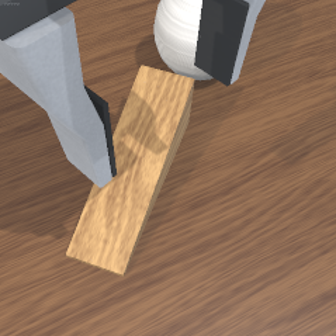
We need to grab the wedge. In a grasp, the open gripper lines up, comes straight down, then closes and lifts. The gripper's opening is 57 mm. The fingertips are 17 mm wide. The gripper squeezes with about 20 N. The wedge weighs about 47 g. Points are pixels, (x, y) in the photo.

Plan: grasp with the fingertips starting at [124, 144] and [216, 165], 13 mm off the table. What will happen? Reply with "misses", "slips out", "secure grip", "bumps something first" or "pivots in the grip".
bumps something first
